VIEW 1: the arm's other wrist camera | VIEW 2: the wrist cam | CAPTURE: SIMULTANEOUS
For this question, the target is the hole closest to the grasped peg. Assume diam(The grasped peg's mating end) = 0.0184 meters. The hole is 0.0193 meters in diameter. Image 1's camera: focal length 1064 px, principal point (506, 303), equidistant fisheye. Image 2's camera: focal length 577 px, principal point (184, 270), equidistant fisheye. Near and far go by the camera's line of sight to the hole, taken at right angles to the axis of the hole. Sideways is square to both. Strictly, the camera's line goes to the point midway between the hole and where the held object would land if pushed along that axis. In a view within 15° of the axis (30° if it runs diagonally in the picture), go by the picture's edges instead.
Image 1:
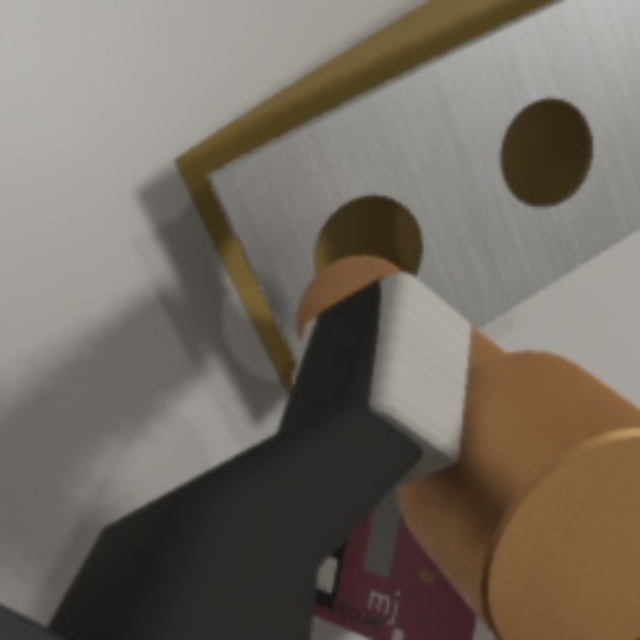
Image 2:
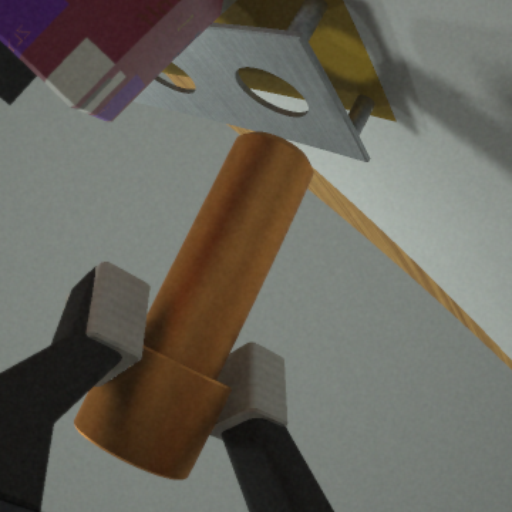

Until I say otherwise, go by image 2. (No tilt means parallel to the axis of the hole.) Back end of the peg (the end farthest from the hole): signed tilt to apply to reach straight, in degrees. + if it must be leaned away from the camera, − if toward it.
3.6°
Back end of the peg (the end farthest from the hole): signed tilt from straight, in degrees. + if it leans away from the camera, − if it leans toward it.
-3.6°
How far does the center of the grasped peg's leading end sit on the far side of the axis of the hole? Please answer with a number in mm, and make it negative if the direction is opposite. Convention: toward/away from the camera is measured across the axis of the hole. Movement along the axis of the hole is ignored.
-6.7
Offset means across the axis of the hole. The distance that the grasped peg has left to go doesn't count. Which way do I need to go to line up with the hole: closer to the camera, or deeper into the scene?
Deeper into the scene.
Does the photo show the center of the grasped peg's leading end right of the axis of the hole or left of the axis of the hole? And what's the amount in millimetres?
right, 7.6 mm
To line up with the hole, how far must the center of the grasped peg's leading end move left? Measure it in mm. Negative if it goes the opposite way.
7.6
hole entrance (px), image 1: (369, 254)
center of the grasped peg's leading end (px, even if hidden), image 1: (352, 312)
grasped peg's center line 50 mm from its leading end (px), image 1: (508, 462)
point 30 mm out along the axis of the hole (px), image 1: (459, 303)
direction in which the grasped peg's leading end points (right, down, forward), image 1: [-0.46, -0.32, 0.83]
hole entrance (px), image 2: (271, 92)
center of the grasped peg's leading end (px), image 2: (277, 150)
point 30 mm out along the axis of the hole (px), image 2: (208, 200)
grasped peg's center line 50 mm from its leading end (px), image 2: (174, 362)
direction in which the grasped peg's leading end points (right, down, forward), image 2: [0.44, -0.89, 0.13]
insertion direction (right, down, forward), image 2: [0.50, -0.87, 0.07]
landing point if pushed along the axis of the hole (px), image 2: (306, 99)
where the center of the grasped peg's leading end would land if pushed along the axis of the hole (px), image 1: (317, 287)
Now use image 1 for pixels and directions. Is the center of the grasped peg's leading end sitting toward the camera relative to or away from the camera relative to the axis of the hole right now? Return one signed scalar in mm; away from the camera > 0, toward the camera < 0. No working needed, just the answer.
-4.9
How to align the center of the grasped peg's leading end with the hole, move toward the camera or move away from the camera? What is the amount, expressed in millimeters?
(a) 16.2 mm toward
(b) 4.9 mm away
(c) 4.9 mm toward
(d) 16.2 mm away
b
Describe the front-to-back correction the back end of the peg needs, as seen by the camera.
Leaning away from the camera
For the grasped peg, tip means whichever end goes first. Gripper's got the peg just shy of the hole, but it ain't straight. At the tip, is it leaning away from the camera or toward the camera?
Away
